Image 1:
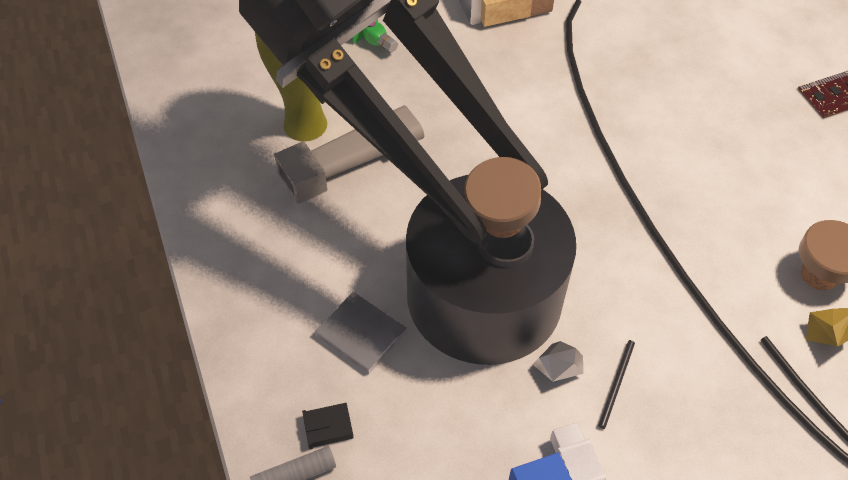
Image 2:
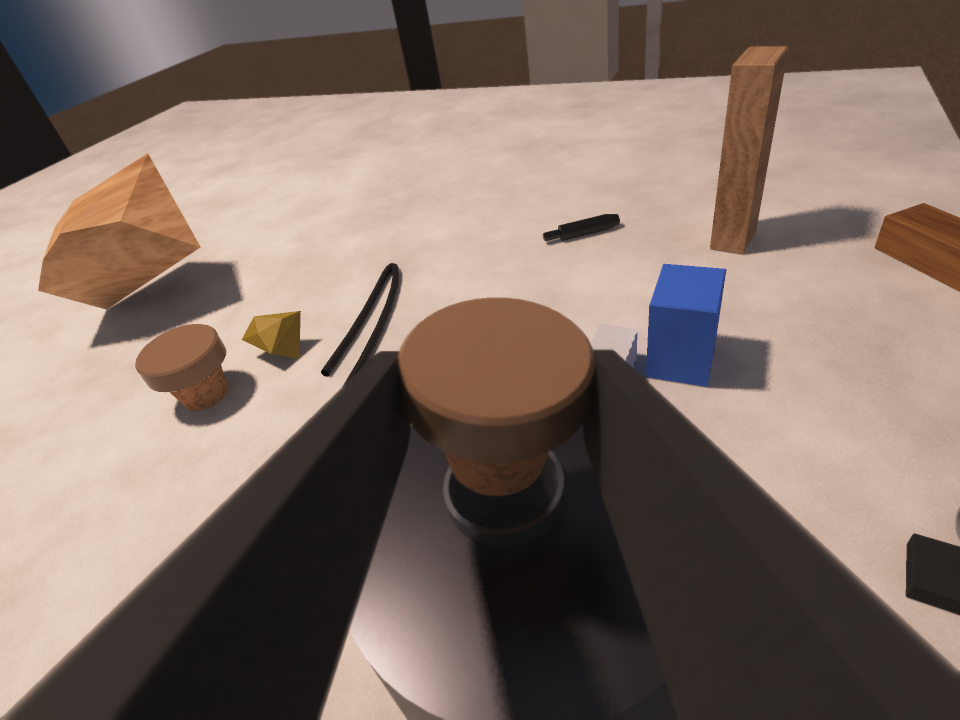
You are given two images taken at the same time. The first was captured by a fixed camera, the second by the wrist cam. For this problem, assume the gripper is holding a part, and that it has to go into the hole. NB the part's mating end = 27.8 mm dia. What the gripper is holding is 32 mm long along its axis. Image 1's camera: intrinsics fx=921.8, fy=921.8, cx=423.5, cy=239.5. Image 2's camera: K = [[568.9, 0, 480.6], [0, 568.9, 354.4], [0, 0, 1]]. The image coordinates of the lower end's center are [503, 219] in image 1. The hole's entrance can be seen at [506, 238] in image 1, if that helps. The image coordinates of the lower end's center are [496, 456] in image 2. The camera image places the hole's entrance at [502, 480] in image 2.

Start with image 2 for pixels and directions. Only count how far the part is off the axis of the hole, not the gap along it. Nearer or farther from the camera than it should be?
nearer
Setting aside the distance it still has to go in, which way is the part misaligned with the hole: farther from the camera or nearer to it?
Nearer
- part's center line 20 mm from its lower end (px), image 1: [502, 200]
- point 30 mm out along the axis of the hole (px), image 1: [510, 205]
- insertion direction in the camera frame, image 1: [0.00, 0.56, 0.83]
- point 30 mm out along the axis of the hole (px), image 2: [485, 396]
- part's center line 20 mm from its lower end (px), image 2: [496, 394]
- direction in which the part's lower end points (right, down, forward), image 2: [0.02, 0.77, 0.64]
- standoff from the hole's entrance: 13.8 mm
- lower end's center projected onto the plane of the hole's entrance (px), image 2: [503, 491]
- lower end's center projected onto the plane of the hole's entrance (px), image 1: [501, 234]
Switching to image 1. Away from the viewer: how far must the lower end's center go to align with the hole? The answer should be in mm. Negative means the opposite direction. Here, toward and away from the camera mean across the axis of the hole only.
-2.0
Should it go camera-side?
Yes.
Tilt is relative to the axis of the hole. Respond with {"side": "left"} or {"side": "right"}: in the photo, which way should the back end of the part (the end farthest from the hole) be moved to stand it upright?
{"side": "right"}
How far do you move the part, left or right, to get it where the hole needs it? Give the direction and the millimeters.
2.8 mm right
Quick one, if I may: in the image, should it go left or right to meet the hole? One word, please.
right
